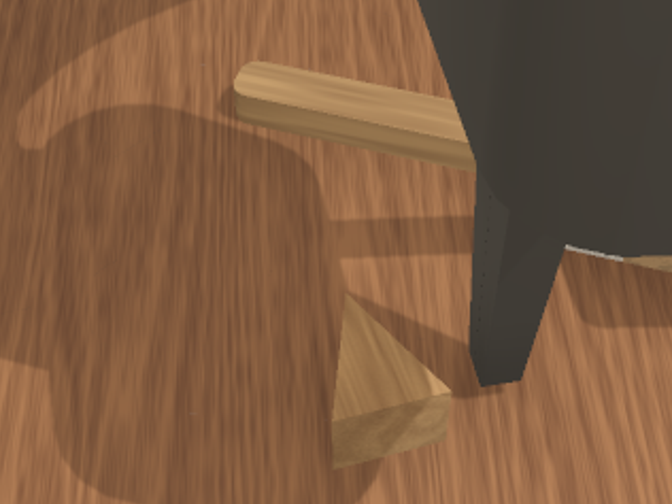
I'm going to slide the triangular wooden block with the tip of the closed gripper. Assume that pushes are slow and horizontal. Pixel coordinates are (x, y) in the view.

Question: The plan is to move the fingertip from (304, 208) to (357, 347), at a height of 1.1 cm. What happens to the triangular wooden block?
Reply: It slides along with almost no turn.
